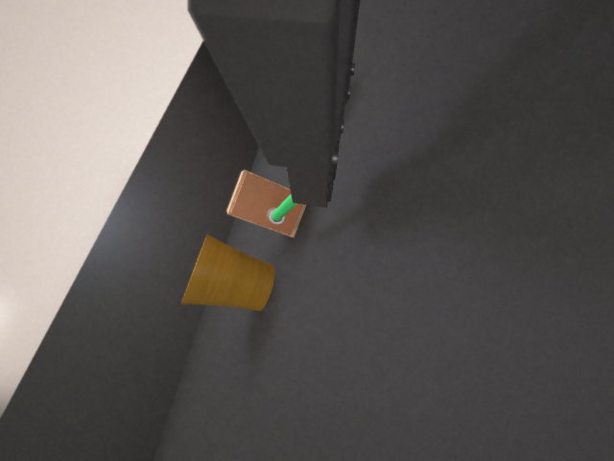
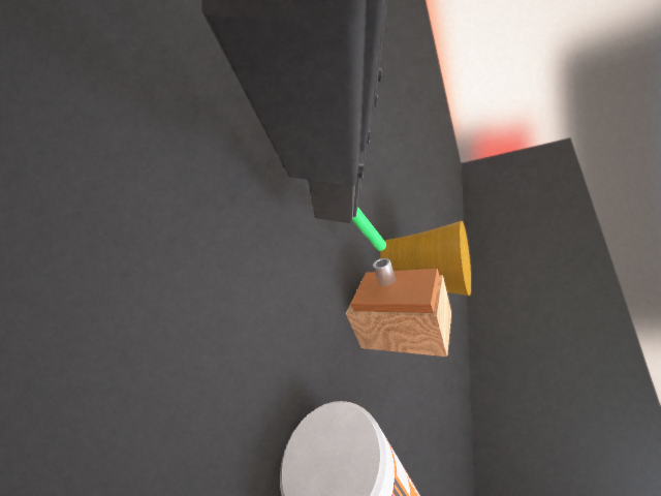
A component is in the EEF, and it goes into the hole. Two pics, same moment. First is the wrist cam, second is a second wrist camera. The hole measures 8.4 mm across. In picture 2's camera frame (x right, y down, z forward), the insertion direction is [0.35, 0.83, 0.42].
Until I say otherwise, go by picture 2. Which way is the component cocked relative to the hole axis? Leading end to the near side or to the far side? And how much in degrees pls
26 degrees to the far side

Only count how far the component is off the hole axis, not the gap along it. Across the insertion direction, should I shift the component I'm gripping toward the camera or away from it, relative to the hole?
I should shift it away from the camera.

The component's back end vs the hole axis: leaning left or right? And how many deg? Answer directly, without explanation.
13 degrees left

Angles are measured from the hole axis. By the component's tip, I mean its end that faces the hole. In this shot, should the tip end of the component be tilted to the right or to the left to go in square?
It should be tilted to the left.
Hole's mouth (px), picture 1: (277, 216)
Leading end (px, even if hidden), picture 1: (276, 216)
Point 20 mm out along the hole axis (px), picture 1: (283, 219)
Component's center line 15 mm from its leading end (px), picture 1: (284, 208)
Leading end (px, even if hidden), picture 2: (381, 246)
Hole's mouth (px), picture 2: (381, 263)
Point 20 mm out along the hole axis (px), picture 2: (372, 238)
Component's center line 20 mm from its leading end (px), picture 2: (368, 230)
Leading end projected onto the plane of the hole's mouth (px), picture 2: (386, 262)
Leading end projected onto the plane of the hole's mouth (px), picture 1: (272, 214)

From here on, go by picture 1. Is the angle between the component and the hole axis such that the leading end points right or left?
Left

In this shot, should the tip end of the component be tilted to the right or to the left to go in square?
It should be tilted to the right.

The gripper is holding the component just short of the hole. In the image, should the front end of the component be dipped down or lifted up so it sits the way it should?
up

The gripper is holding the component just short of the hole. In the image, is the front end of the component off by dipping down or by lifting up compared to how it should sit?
down
